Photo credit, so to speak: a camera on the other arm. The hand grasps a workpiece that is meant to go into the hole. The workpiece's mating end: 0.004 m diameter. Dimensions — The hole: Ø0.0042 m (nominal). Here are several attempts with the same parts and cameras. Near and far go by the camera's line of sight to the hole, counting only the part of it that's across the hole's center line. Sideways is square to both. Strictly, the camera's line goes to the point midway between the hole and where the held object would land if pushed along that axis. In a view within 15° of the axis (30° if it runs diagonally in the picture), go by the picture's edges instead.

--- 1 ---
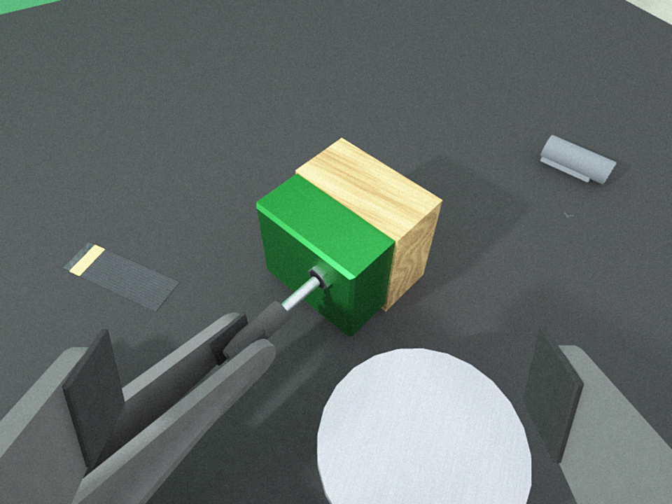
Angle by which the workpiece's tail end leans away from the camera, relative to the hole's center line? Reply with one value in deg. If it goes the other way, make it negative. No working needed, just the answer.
0

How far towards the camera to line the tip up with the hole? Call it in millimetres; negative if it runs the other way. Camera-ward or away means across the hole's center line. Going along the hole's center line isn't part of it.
0.0

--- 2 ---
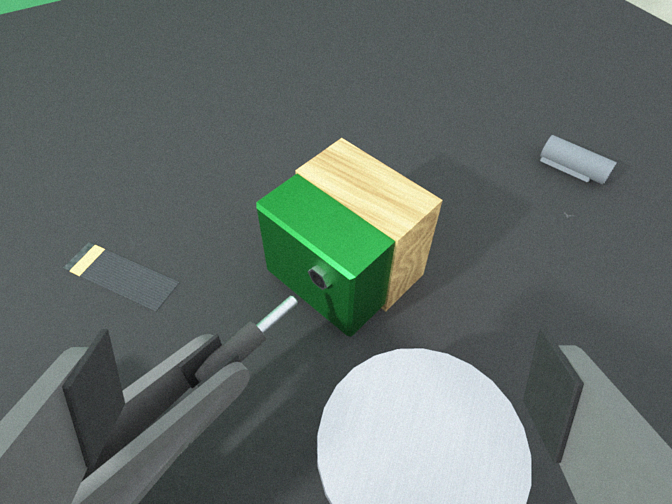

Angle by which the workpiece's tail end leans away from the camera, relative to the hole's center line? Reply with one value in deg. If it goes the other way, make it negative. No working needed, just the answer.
0

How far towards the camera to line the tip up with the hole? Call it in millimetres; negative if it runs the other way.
+0.1

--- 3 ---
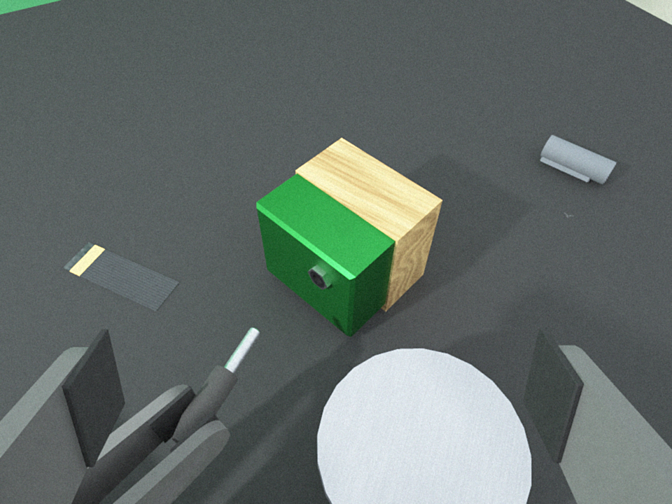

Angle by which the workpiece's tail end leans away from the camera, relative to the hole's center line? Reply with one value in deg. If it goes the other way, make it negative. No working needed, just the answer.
-10

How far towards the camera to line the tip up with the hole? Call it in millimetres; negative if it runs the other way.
-1.2

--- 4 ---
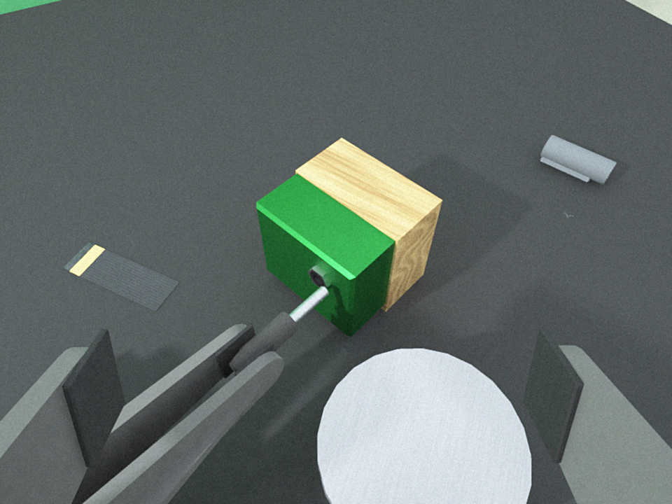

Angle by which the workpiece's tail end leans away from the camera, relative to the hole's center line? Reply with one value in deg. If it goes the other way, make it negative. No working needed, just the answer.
0

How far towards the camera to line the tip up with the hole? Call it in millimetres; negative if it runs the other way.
-4.4
